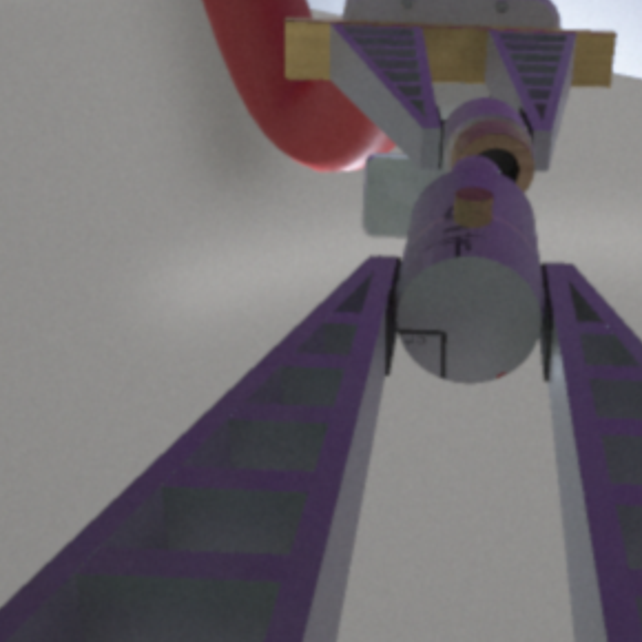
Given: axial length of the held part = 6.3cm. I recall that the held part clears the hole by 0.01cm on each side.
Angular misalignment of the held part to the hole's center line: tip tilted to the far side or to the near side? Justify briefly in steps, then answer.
Tip at (474, 179)
50 mm back along its center line: (470, 284)
If it were straight, that would be at (505, 289)
The difference has a component of 14.7 px to the near side
At about 5.1 px/mm, that's 14.7 / 5.1 = 2.9 mm
Its tail end leans asin(2.9 / 50) = 3° that way, so its tip points to the far side
=> Far side

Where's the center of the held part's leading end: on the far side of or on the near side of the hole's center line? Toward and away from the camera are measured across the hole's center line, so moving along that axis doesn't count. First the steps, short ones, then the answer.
Tip at (474, 179), hole at (494, 171)
Gap along the axis ≈ 8.7 mm
Pushed straight in, it lands at (470, 165)
Its miss has a component of 13.3 px to the near side
Scale that way ≈ 3.91 px/mm
Offset = 13.3 / 3.91 = 3.4 mm
=> Near side

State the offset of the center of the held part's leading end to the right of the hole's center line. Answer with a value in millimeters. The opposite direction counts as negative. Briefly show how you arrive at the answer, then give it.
Tip at (474, 179), hole at (494, 171)
Gap along the axis ≈ 8.7 mm
Pushed straight in, it lands at (470, 165)
Its miss has a component of 21.1 px left
Scale that way ≈ 4.24 px/mm
Offset = 21.1 / 4.24 = 5.0 mm
=> -5.0

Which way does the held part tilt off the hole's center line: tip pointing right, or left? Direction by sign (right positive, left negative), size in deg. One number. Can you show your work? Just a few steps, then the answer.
Tip at (474, 179)
50 mm back along its center line: (470, 284)
If it were straight, that would be at (505, 289)
The difference has a component of 31.9 px left
At about 5.83 px/mm, that's 31.9 / 5.83 = 5.5 mm
Its tail end leans asin(5.5 / 50) = 6° that way, so its tip points right
=> 6

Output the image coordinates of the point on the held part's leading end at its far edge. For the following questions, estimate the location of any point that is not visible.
(481, 201)

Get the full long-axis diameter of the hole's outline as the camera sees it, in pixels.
51 px

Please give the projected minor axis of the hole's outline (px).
46 px

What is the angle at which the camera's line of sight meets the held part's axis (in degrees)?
21°

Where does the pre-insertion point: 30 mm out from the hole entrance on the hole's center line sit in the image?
(513, 226)

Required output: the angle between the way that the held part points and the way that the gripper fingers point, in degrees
0°

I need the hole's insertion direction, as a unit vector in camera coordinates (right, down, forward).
[-0.11, -0.36, 0.93]

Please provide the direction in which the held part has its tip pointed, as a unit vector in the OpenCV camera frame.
[0.01, -0.33, 0.94]

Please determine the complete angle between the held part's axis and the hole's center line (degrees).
7°
